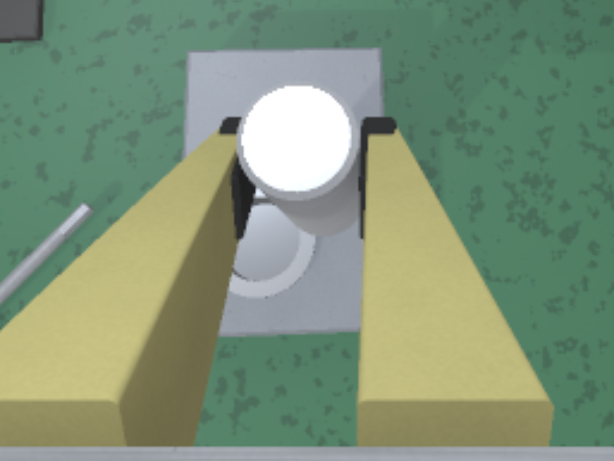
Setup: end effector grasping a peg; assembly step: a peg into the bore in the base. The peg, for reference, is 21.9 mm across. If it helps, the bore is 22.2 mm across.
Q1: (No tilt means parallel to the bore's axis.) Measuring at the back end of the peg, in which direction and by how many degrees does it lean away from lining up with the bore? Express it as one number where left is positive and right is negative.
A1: +3°
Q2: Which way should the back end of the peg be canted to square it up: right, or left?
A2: It should be canted right.
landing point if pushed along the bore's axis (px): (325, 197)
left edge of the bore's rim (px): (216, 238)
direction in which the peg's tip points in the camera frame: [0.00, 0.31, 0.95]
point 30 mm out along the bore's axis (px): (246, 229)
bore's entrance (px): (258, 238)
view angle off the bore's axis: 7 degrees
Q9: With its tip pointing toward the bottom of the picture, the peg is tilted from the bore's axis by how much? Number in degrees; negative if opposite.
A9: 1
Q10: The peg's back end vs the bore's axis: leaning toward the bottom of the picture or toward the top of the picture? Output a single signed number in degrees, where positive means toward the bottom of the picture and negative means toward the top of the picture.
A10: -1
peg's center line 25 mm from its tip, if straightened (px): (323, 182)
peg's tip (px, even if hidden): (324, 195)
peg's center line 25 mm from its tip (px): (317, 180)
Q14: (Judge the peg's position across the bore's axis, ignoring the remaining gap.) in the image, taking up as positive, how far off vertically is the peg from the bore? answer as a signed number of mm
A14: +11 mm
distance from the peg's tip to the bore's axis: 21 mm
